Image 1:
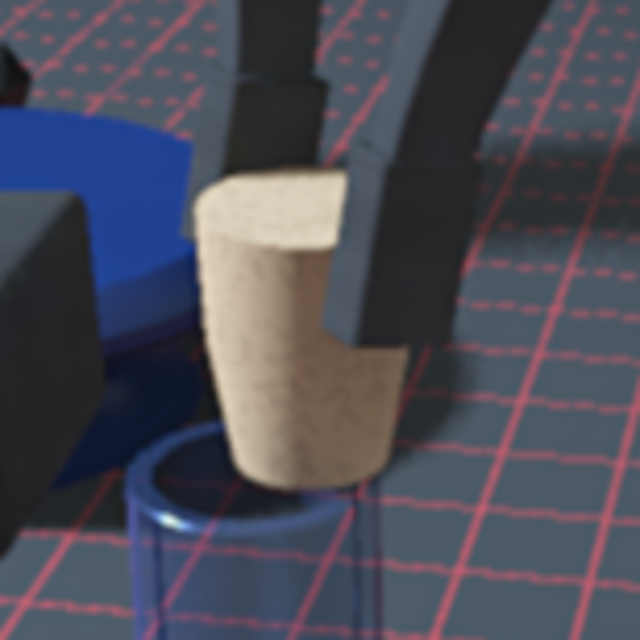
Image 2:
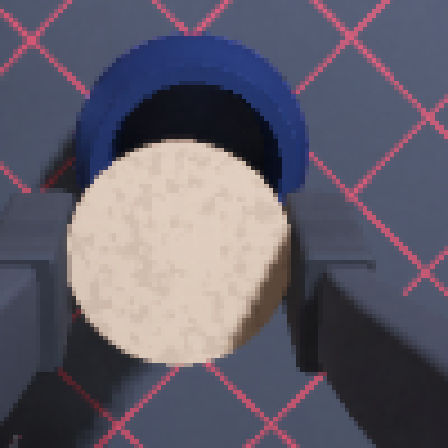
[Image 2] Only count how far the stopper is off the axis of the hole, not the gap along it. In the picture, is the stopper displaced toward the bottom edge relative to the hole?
Yes
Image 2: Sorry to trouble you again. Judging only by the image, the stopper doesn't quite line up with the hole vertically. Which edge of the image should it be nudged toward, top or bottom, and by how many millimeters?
Top, 7 mm
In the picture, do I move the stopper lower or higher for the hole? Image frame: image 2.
Move it higher in the picture.
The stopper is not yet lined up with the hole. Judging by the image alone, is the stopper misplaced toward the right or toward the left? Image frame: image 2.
Toward the left
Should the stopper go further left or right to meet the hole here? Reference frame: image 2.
right
